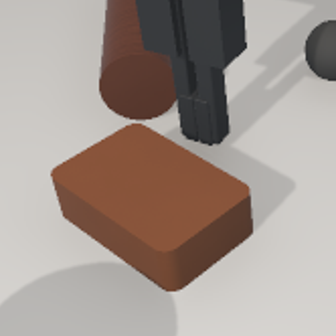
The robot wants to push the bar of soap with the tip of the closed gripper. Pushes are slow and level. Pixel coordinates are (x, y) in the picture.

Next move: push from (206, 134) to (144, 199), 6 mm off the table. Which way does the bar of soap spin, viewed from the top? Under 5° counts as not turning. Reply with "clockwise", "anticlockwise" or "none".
anticlockwise
